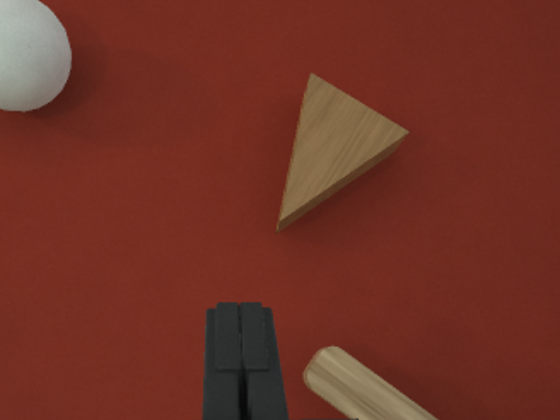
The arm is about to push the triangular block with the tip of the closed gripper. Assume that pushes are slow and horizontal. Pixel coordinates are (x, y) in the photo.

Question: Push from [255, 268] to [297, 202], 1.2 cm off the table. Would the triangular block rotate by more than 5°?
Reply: No
